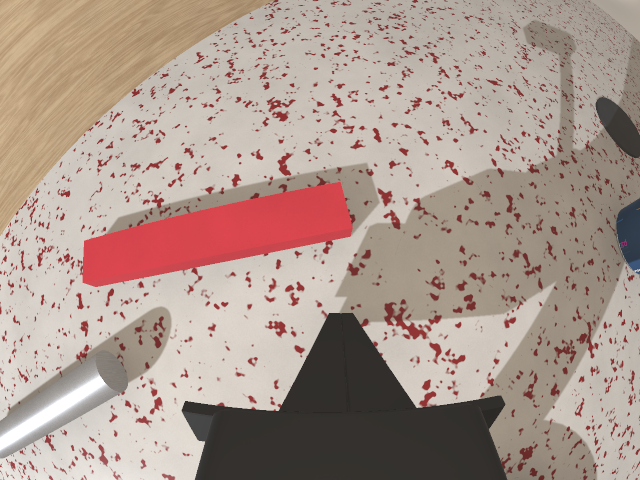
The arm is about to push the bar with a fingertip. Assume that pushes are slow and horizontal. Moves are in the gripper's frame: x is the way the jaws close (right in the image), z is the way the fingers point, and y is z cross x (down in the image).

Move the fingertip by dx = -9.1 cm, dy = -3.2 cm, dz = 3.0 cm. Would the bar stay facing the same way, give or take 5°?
Yes
